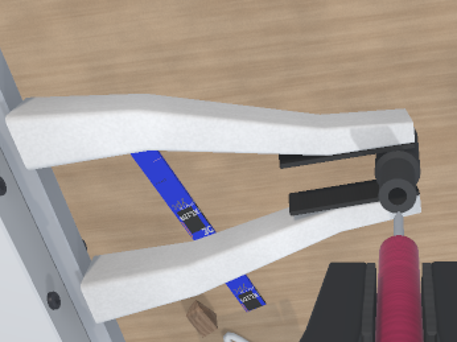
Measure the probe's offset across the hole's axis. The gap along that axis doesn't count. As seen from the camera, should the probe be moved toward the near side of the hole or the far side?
near
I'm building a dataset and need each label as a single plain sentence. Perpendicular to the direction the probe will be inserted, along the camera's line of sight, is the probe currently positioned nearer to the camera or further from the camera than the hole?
It is positioned further from the camera.
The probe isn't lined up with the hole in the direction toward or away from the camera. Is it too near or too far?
Too far
